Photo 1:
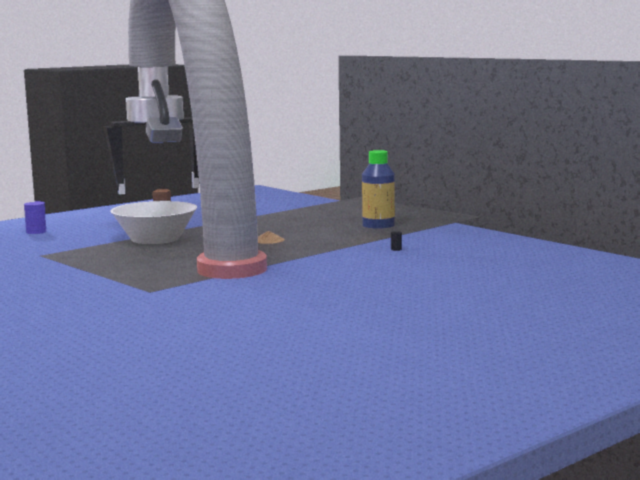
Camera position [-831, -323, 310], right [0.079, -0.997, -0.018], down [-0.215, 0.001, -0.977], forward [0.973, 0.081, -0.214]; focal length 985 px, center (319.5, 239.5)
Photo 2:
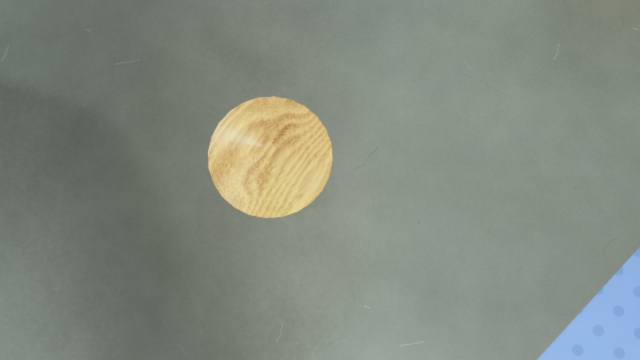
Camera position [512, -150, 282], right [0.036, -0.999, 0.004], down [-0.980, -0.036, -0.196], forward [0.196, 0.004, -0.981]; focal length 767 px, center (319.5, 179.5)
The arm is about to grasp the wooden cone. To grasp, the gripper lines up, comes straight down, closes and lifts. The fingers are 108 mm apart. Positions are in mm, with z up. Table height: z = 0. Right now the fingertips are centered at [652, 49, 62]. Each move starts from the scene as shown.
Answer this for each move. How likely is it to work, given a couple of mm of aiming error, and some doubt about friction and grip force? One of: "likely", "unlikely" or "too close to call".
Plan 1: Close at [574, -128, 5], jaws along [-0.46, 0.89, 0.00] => unlikely
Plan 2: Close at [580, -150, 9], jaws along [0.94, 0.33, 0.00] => unlikely
